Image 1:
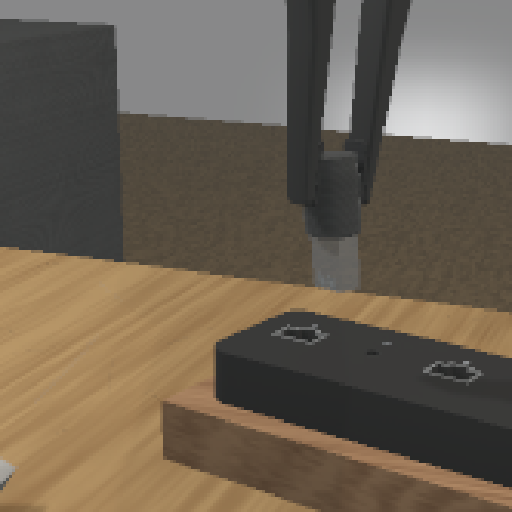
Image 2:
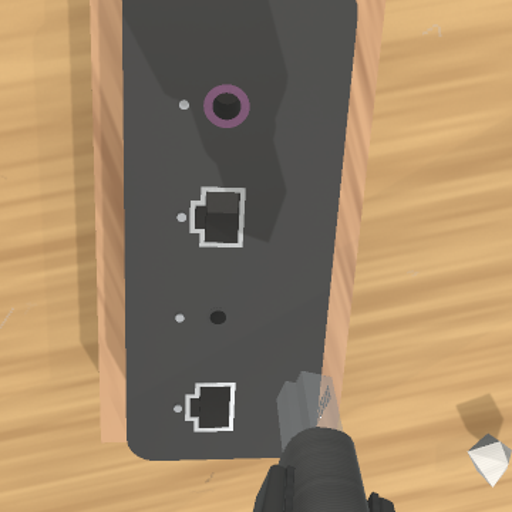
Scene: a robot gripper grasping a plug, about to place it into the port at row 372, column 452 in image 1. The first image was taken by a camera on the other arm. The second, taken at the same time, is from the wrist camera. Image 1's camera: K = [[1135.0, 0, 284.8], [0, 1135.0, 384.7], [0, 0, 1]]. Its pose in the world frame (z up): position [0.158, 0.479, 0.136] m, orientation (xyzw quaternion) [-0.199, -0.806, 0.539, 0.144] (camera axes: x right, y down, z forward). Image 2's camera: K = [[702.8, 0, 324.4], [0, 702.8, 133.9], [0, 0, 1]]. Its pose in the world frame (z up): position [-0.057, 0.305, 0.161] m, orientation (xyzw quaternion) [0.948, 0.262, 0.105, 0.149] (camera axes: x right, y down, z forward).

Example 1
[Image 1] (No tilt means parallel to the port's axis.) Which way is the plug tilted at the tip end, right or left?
Right

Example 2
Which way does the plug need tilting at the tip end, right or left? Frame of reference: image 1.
Left

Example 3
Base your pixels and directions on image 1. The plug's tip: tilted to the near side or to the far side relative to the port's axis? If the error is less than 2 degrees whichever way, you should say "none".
none

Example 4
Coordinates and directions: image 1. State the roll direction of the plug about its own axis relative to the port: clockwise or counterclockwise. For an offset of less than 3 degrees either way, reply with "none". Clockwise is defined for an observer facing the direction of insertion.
Clockwise

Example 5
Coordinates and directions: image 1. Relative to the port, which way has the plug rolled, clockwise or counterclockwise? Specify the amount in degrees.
Clockwise, 17 degrees

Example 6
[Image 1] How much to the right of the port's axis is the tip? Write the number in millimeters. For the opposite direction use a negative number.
-32.9
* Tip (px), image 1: (336, 287)
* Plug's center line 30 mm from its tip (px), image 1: (330, 177)
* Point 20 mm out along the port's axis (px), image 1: (457, 304)
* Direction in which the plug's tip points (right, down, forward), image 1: [0.07, 0.93, 0.36]
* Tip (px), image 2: (305, 394)
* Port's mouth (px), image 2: (222, 217)
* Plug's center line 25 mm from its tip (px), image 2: (323, 502)
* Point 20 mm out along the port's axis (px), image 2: (220, 264)
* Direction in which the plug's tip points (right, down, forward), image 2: [-0.15, -0.42, 0.90]
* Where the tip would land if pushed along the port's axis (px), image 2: (296, 324)
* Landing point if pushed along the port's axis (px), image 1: (333, 370)
